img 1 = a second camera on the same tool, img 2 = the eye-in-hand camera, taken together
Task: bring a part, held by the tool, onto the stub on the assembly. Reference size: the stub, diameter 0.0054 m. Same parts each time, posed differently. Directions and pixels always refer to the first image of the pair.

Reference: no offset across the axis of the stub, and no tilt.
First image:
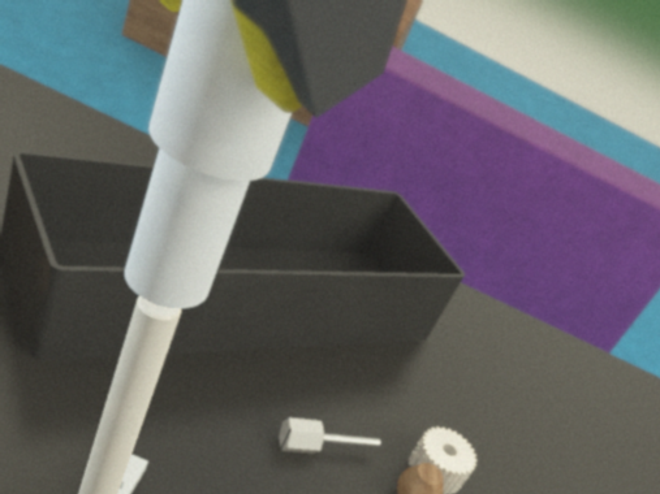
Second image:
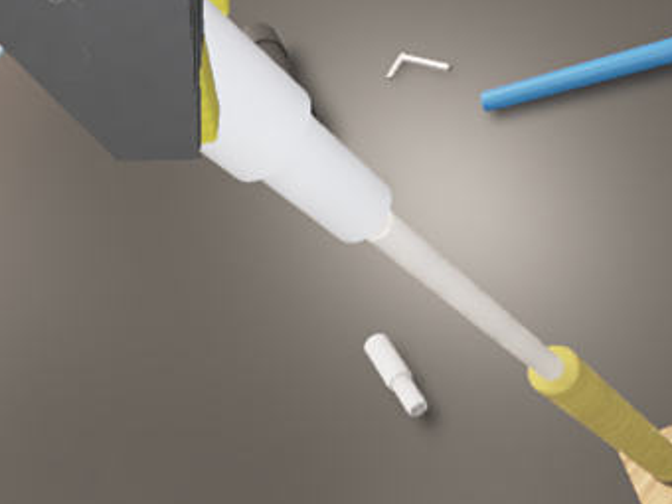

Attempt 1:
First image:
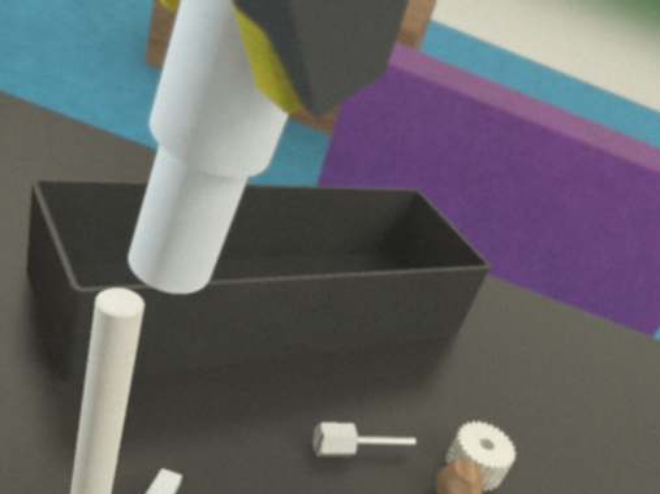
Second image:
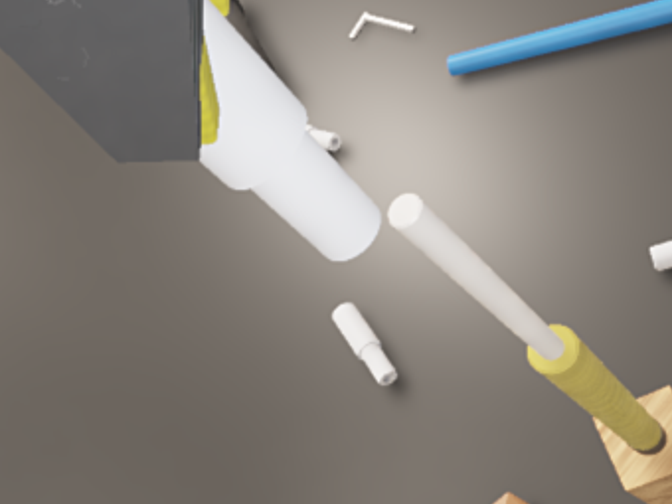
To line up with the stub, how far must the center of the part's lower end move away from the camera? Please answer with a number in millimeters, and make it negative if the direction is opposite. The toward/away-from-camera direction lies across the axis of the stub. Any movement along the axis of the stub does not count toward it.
-5.8

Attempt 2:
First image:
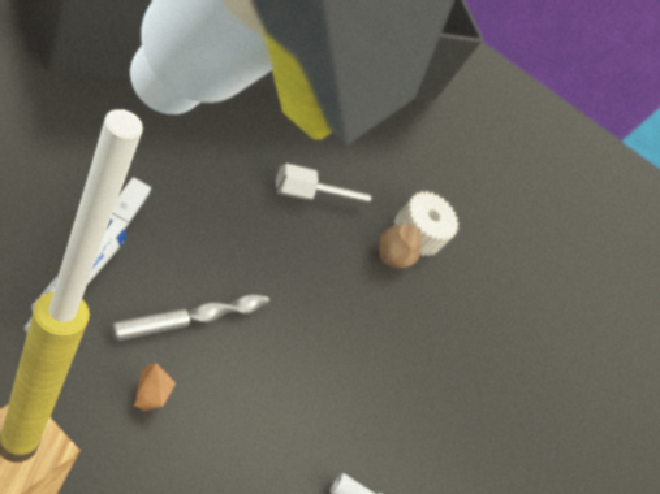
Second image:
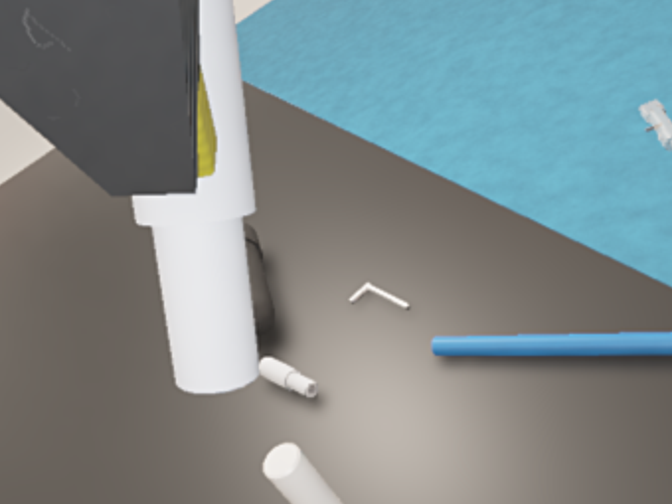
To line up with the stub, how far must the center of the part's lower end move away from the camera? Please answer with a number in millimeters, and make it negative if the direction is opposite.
0.9
